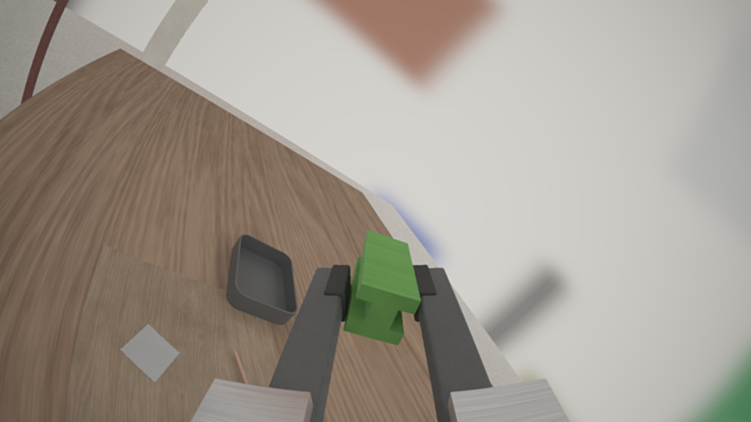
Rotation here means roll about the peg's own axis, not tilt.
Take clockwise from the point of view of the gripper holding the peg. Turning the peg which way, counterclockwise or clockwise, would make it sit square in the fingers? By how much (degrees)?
counterclockwise, 19.6 degrees

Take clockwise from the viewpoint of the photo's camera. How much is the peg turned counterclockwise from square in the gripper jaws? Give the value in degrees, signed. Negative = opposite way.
-19.6

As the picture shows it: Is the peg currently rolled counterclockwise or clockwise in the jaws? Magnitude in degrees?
clockwise, 19.6 degrees

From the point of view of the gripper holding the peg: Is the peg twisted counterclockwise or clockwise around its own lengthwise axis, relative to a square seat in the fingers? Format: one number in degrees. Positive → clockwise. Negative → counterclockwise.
+19.6
